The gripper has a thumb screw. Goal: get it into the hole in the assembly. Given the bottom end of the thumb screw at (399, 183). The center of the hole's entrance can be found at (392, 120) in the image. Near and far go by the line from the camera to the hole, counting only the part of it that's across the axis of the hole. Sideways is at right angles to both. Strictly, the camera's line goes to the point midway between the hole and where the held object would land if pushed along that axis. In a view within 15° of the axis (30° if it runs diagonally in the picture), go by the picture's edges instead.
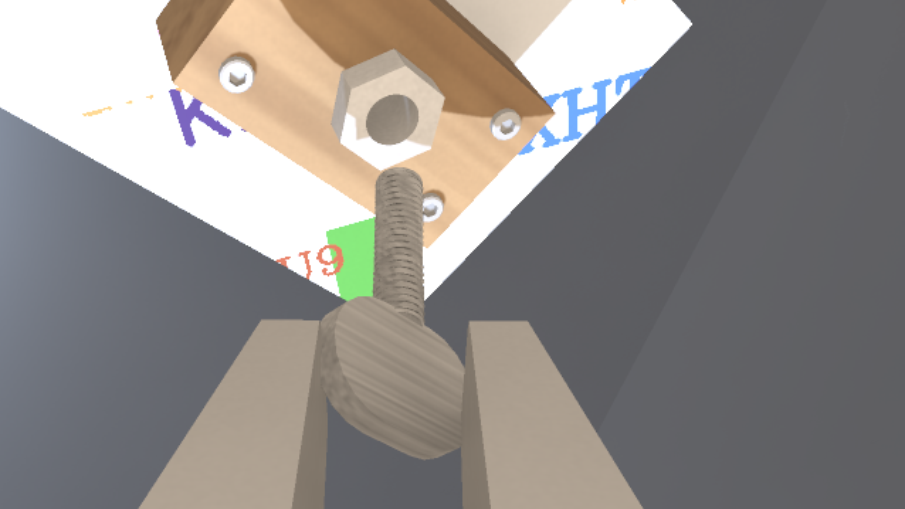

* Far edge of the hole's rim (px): (403, 140)
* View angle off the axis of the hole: 33 degrees
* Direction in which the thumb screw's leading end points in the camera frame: [0.01, -0.85, 0.53]
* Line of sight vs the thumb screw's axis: 46 degrees
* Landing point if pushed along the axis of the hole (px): (379, 147)
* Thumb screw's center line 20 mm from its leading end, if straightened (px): (451, 278)
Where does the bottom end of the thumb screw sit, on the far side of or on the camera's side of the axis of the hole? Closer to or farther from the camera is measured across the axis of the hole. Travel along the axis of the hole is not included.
Far side
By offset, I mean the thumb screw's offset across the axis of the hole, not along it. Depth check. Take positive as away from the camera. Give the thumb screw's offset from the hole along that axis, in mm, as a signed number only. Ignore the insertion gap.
+2
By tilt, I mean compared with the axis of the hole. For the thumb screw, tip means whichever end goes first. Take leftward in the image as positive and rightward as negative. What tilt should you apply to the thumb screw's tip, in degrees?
21°
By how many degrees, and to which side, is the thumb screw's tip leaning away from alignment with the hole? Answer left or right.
21 degrees, right
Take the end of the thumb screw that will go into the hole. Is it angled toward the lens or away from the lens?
Toward the lens
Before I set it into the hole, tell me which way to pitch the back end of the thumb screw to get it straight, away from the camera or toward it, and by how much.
Toward the camera by 5°
